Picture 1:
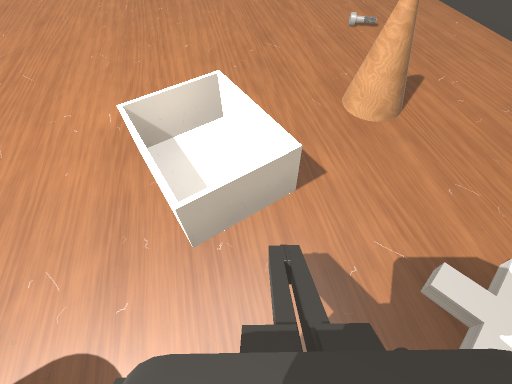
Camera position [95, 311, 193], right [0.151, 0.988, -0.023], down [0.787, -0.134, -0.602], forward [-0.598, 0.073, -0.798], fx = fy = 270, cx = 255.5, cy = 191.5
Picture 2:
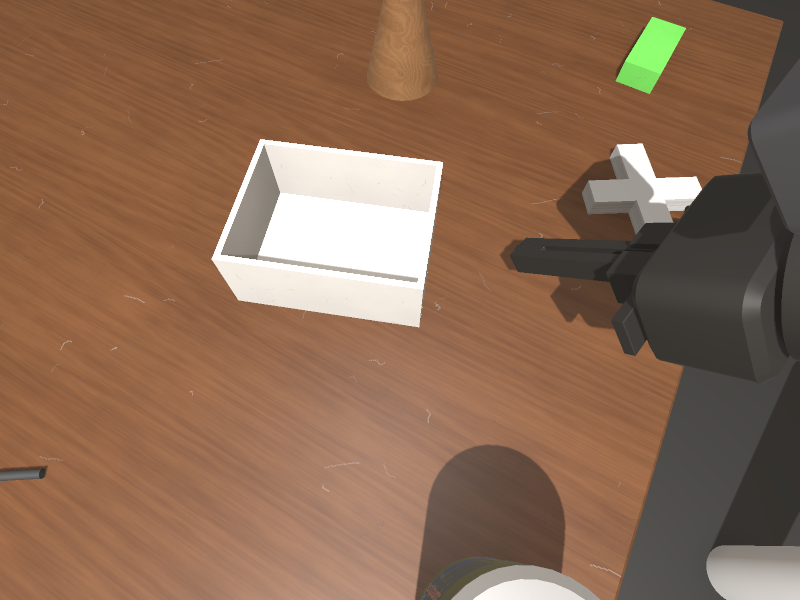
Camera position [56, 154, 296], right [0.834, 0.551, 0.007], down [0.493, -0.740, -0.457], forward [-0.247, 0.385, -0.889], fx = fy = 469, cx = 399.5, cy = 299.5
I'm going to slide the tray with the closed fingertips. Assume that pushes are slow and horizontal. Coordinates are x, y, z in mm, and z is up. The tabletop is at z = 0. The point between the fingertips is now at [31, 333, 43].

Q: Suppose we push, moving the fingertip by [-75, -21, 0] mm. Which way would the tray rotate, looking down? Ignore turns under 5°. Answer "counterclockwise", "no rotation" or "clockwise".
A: no rotation
